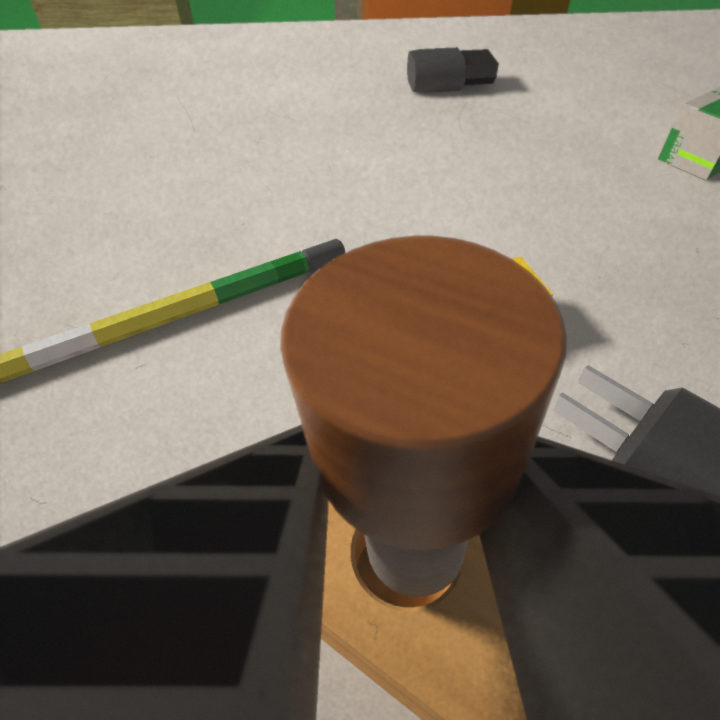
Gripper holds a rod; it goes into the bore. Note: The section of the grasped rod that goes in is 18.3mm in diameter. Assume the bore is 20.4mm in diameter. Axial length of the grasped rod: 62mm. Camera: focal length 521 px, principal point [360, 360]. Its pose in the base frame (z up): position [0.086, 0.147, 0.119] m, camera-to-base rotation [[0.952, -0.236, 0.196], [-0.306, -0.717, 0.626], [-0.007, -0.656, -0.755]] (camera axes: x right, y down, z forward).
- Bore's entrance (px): [406, 551]
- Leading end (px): [415, 545]
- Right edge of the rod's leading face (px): [463, 555]
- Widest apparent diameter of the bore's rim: 105 px
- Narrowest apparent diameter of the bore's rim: 99 px
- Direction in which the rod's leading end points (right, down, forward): [0.08, 0.63, 0.77]
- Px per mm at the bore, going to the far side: 5.0
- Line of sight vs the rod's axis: 19.4 degrees
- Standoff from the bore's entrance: 5 mm
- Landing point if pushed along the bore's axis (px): [413, 556]
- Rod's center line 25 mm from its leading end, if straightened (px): [427, 482]

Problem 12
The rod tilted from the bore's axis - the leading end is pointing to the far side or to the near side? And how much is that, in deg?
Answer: Far side, 2.8 degrees

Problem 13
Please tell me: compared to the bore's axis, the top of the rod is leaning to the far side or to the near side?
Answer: Near side

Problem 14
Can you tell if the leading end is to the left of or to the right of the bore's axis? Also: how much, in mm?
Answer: Right, 2 mm

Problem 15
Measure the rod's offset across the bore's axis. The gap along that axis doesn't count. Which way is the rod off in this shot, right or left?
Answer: It's off to the right.

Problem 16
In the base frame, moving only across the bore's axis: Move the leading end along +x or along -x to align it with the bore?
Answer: -x

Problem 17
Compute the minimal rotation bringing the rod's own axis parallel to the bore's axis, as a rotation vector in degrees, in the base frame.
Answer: [-1, 4, 0]

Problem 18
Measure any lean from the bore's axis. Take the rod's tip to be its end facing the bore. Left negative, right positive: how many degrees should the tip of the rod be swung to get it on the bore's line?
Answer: -3.4°
